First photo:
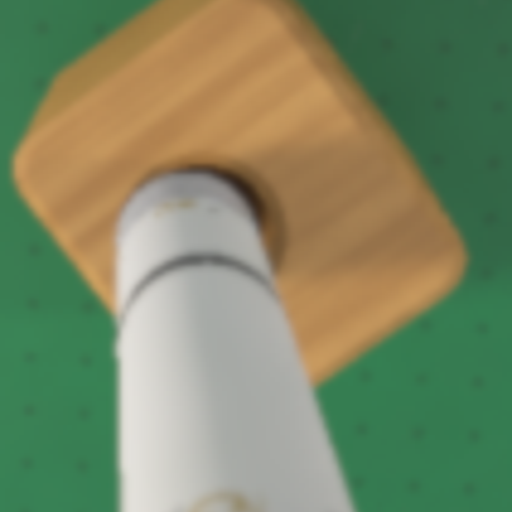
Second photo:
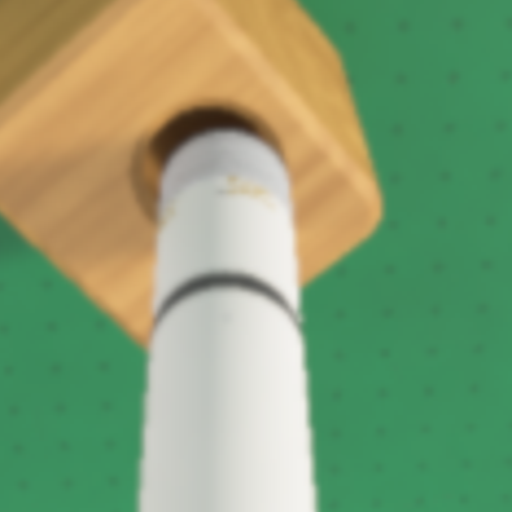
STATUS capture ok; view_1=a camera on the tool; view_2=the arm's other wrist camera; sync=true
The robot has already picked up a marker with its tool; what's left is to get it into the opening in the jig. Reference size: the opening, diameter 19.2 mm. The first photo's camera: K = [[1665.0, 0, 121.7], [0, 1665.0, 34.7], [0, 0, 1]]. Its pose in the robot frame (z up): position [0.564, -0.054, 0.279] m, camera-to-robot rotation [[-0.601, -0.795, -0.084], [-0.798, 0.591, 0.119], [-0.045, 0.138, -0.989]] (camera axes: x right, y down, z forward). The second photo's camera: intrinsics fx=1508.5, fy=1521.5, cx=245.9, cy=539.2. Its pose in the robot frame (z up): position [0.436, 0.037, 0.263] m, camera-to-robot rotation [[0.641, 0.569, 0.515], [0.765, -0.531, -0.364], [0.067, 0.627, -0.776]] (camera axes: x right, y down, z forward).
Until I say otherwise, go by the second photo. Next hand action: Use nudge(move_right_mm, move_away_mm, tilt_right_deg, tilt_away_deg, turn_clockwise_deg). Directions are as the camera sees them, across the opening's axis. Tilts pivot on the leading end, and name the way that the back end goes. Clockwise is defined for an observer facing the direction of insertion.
nudge(-2.2, -0.8, 3, 0, 0)
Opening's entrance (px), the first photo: (202, 235)
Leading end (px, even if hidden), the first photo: (186, 238)
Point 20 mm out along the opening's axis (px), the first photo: (203, 276)
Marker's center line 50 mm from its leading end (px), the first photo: (208, 364)
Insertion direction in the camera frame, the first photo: [0.05, -0.14, 0.99]
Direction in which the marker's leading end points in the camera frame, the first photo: [-0.01, -0.14, 0.99]
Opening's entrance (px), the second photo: (208, 173)
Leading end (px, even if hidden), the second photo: (225, 190)
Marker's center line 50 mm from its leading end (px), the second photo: (226, 379)
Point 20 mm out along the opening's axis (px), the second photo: (215, 237)
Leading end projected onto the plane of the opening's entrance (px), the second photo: (223, 176)
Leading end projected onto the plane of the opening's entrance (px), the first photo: (186, 230)
